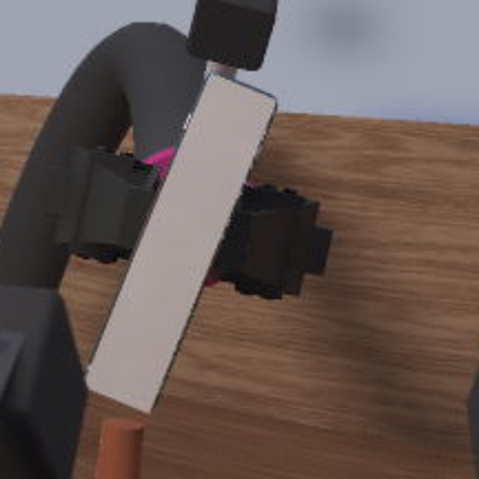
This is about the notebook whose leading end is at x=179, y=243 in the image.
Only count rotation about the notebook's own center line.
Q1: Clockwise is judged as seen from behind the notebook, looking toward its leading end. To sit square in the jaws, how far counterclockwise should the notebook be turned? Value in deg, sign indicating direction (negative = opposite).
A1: -9.9

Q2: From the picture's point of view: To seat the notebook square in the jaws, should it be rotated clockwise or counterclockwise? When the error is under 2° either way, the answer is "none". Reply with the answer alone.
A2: counterclockwise

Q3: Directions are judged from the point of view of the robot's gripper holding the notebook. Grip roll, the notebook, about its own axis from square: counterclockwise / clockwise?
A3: counterclockwise

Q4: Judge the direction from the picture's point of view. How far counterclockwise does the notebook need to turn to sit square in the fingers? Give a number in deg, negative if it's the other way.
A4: 9.9
